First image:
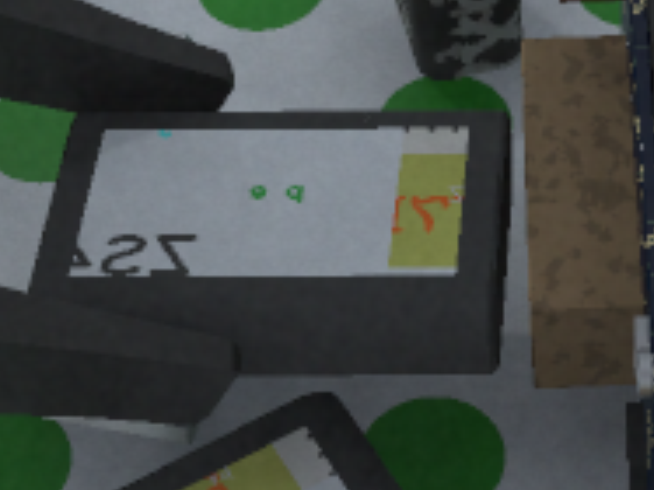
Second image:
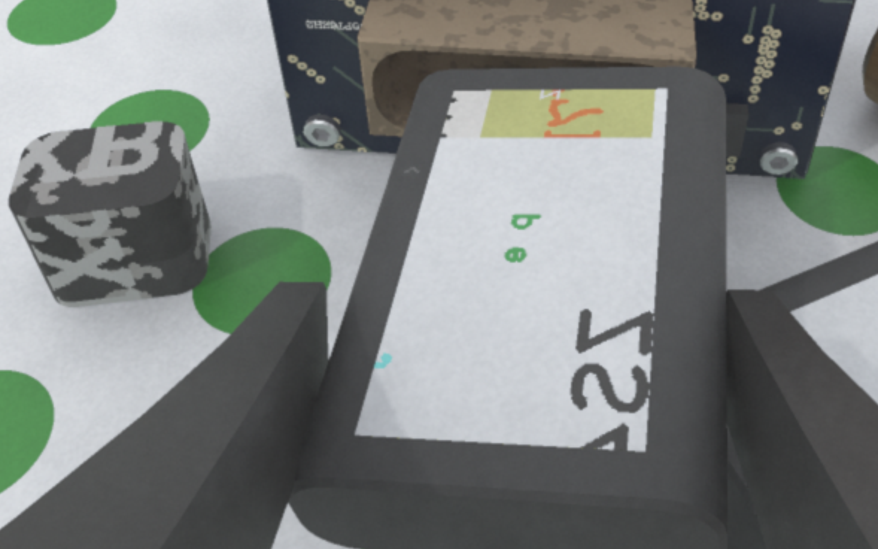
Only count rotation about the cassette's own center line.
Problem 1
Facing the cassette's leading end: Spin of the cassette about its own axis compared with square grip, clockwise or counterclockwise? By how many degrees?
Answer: 9 deg clockwise
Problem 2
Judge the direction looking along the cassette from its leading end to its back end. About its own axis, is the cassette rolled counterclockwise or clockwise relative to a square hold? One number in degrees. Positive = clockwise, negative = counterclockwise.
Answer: +9
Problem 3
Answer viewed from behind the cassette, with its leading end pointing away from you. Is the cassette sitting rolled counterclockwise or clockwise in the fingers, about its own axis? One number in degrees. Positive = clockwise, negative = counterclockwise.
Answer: -9
